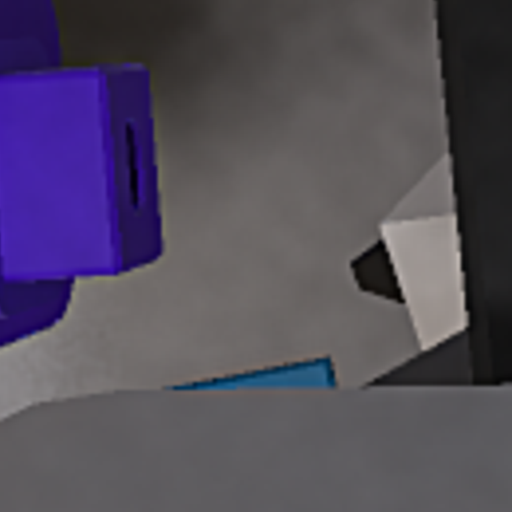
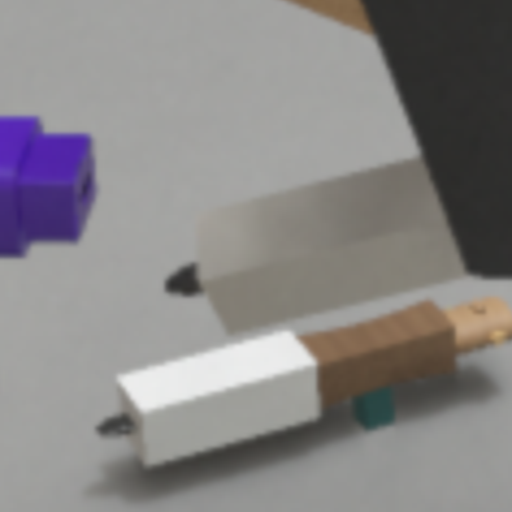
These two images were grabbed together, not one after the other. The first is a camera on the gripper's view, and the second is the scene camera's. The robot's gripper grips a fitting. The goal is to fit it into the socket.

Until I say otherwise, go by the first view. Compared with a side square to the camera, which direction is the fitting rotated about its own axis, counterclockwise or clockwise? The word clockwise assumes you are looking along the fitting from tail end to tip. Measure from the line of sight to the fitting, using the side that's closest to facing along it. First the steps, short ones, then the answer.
Across its tip, its midline runs from (352, 261) to (361, 289)
Square to the camera, that would run from (354, 259) to (358, 291)
So it's rolled about 23° counterclockwise
So: counterclockwise

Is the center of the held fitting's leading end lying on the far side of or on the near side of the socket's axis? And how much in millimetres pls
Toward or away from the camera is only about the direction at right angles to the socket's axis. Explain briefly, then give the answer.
The first view: tip at (356, 275), socket at (135, 166)
The second view: tip at (165, 286), socket at (86, 188)
Let g be the gap along the axis, d the offset away from the first view's camera, and s the offset downward in the first view
s ≈ 7.7 mm
In the first view it looks 12.9 mm out along the axis: 0.96 g + 0.3 d - 0.01 s = 12.9
In the second view it looks 11.4 mm across the axis (down is positive): 0.9 d + 0.44 s = 11.4
Solving: g = 10.7 mm, d = 8.9 mm
So: 8.9 mm to the far side

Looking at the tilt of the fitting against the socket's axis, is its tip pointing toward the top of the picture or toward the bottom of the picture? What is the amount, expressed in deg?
4 degrees down

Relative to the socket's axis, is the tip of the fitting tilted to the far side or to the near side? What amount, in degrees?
16 degrees to the far side
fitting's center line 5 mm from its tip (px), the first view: (427, 265)
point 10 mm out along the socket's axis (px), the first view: (302, 155)
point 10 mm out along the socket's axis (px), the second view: (166, 191)
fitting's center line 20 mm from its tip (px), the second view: (325, 246)
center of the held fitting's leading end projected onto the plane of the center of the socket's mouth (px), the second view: (78, 282)
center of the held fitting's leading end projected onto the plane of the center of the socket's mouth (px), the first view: (186, 287)
